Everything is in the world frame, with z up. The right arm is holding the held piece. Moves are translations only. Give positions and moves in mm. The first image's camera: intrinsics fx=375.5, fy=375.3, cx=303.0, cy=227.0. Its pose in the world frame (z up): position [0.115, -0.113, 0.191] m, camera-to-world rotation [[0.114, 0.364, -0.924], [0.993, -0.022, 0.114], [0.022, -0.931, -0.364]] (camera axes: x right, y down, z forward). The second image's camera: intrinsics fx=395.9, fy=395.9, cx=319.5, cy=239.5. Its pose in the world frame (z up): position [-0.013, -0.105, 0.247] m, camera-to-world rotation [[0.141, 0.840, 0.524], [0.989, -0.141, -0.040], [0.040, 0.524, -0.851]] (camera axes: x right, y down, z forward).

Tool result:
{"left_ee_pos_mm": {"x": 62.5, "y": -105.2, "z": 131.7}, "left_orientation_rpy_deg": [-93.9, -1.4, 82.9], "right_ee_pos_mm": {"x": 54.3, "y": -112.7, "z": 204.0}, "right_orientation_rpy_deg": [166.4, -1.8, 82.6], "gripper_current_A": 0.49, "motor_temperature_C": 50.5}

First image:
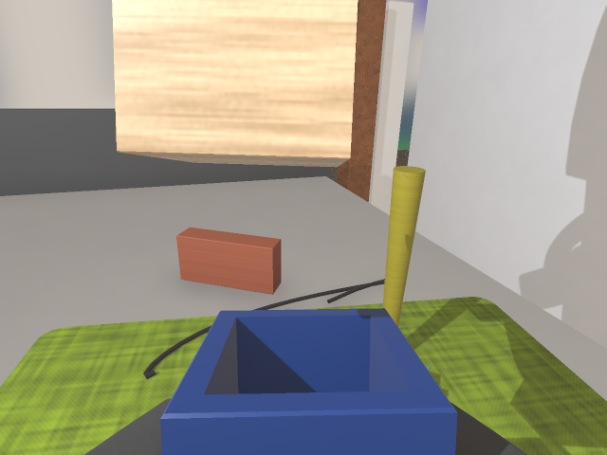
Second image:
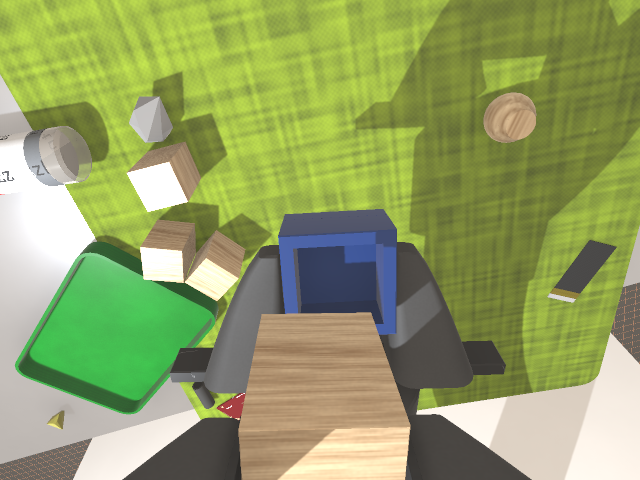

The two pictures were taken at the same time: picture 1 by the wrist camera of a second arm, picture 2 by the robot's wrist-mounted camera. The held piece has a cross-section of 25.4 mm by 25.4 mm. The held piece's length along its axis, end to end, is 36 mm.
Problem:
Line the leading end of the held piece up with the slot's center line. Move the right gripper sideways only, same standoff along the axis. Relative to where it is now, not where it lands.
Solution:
{"x": -4.1, "y": 7.9, "z": -1.0}
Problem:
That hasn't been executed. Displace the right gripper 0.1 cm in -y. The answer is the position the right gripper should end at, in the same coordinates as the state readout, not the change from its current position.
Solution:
{"x": 54.3, "y": -113.7, "z": 204.0}
